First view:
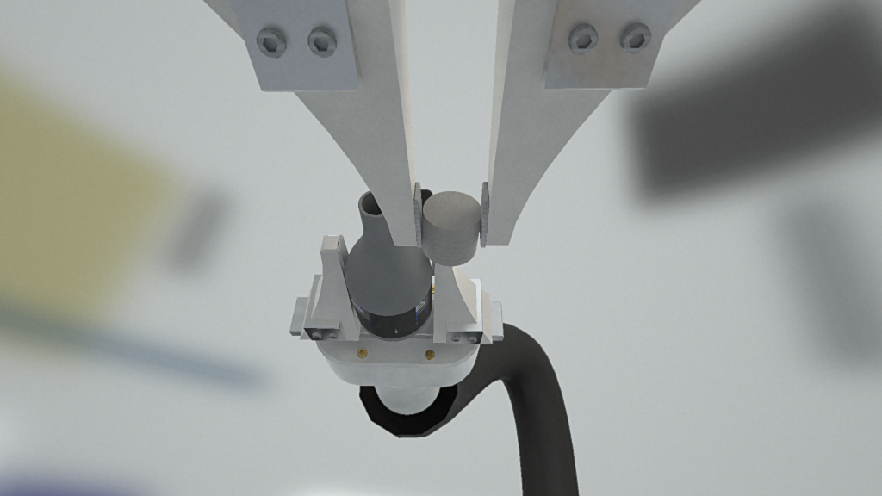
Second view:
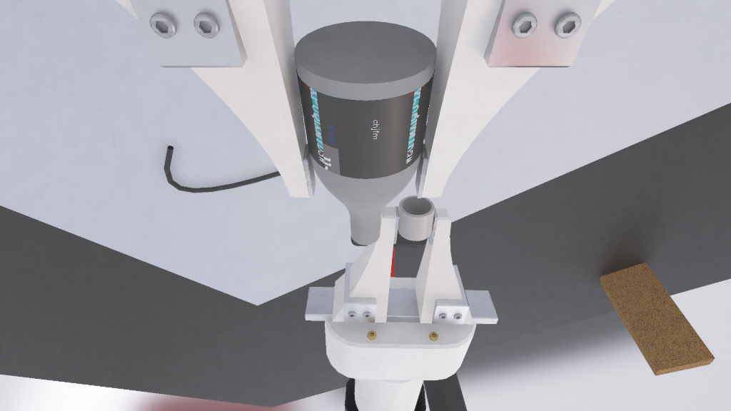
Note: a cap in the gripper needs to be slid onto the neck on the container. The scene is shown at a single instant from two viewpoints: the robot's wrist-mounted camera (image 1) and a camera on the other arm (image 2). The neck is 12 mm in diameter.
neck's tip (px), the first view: (377, 202)
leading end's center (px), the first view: (449, 246)

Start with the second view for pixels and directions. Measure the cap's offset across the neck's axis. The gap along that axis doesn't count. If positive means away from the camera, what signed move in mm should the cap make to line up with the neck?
-19.5 mm

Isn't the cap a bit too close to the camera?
No
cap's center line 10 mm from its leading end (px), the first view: (451, 221)
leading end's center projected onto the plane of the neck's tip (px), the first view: (449, 249)
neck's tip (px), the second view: (365, 233)
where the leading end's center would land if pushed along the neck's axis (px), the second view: (417, 203)
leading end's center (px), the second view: (416, 205)

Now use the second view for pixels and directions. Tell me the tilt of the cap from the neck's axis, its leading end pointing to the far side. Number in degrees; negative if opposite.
10
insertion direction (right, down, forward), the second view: [0.00, -0.67, -0.74]
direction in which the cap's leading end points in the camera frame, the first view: [-0.05, 0.69, 0.73]
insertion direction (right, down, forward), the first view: [-0.02, 0.55, 0.84]
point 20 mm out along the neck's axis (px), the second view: (365, 260)
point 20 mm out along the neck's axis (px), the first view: (369, 156)
